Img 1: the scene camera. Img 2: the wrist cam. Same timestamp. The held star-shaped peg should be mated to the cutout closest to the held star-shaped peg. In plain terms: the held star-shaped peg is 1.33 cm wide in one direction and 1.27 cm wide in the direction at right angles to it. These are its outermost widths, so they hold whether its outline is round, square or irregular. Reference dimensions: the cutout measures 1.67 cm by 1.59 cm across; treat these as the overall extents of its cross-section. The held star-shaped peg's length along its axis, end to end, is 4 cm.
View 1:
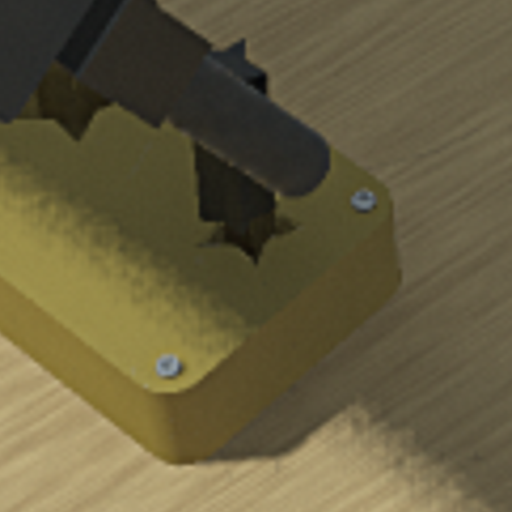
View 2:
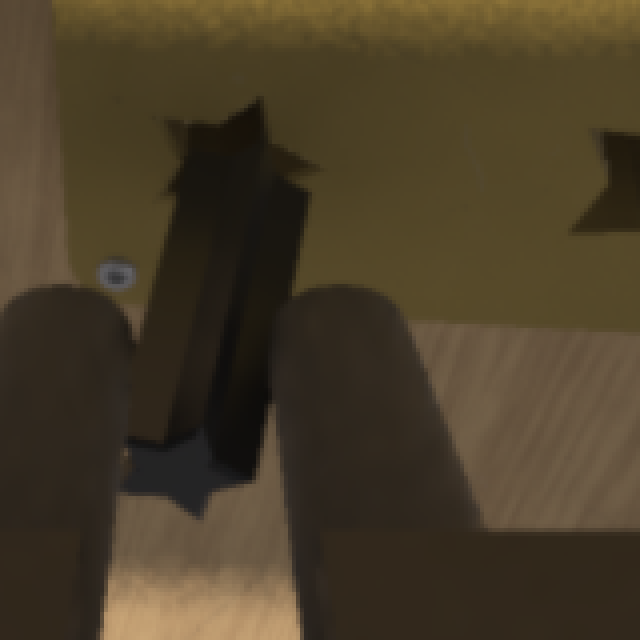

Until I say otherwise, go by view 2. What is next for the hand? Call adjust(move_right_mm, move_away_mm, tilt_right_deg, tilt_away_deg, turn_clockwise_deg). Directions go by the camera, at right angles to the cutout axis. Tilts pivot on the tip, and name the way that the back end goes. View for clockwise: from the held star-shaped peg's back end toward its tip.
adjust(-1.7, 0.8, 6, 0, 0)
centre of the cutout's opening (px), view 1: (248, 223)
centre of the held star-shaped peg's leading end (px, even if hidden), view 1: (236, 207)
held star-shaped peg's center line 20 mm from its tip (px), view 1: (231, 138)
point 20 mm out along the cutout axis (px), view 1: (235, 148)
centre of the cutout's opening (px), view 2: (230, 164)
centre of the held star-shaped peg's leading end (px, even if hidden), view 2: (244, 181)
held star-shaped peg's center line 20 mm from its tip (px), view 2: (213, 316)
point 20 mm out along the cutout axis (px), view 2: (217, 297)
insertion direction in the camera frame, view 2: [0.07, -0.71, 0.70]
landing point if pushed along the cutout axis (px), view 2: (246, 159)
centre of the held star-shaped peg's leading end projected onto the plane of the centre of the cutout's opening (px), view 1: (239, 220)

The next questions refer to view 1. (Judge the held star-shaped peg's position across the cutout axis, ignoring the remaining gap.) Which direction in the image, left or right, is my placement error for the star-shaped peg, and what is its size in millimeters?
Left, 1.6 mm
